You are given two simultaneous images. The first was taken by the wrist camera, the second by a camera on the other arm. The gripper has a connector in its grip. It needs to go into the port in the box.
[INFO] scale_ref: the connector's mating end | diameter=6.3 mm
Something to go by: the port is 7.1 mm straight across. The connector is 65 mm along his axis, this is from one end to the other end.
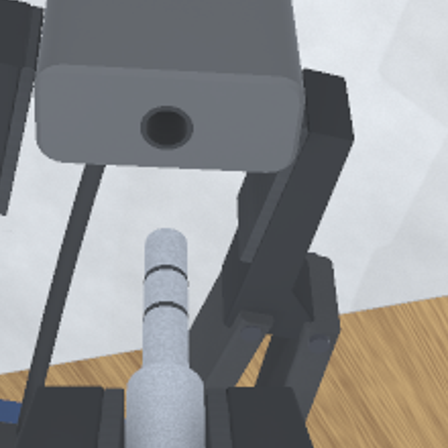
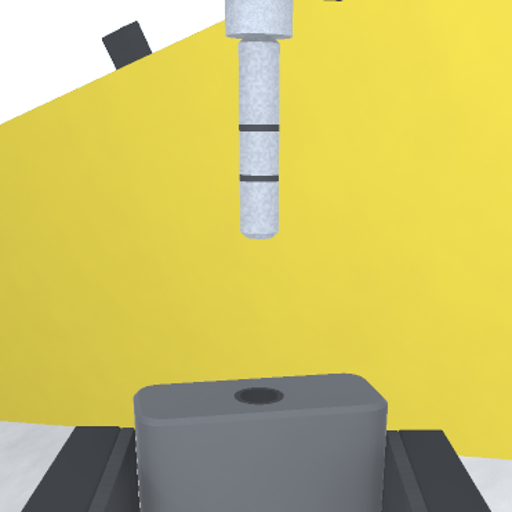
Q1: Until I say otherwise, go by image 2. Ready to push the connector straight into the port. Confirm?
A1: Yes. It's lined up and straight, so slide it straight in.
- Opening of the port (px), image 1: (166, 128)
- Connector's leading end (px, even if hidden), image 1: (166, 240)
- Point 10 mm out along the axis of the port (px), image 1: (166, 165)
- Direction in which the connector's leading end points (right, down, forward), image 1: [-0.03, -0.72, 0.69]
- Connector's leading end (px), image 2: (259, 237)
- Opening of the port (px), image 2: (259, 395)
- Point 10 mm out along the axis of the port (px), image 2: (259, 341)
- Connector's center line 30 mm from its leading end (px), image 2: (259, 36)
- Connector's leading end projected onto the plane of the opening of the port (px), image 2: (259, 396)
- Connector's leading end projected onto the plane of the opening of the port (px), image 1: (166, 129)
